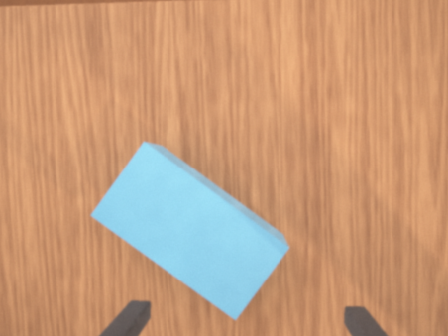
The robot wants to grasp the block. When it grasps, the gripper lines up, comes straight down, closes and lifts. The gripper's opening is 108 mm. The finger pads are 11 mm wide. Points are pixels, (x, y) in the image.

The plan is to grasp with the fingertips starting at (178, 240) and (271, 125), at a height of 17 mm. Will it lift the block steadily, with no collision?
No
